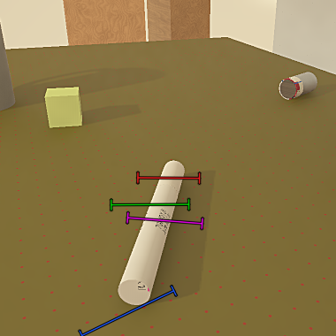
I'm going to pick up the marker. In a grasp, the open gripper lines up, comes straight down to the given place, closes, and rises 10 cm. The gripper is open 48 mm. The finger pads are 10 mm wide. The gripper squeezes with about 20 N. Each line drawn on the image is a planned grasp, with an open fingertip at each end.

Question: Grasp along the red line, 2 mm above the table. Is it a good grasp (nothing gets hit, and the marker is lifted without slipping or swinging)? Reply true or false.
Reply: true
